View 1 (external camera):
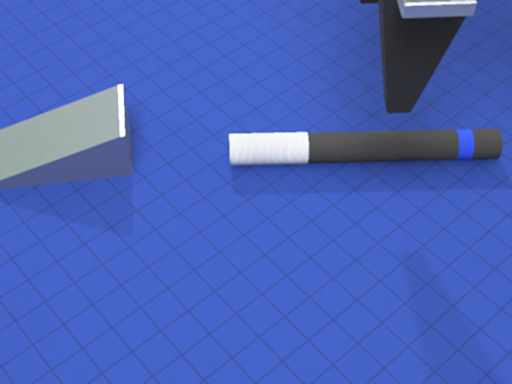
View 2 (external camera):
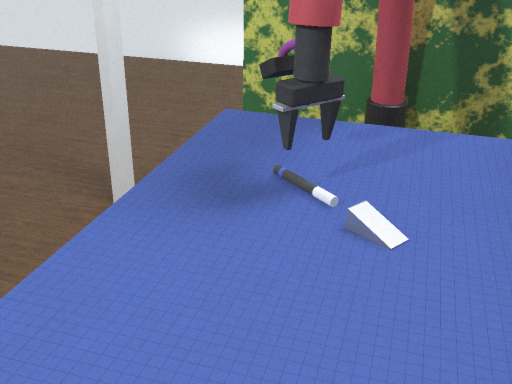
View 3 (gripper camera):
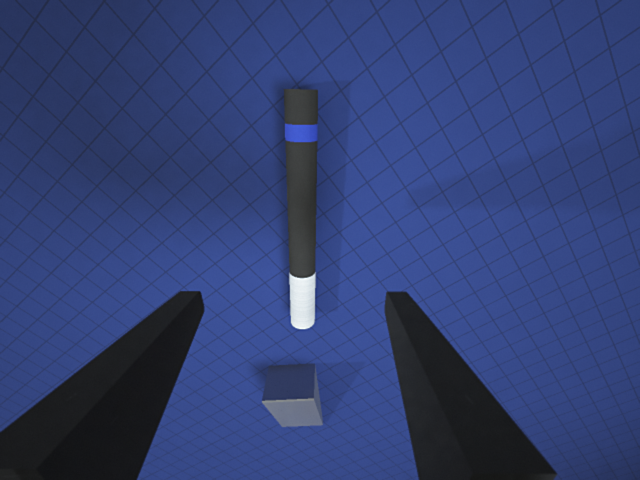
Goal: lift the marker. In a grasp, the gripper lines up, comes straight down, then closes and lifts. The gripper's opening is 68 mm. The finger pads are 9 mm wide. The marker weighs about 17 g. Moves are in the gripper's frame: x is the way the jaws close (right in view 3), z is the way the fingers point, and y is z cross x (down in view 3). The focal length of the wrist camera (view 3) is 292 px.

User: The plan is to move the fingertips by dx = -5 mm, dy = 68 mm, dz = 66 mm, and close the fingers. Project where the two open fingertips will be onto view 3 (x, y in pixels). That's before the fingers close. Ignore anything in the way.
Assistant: [249, 317] and [349, 318]

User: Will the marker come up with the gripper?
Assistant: Yes
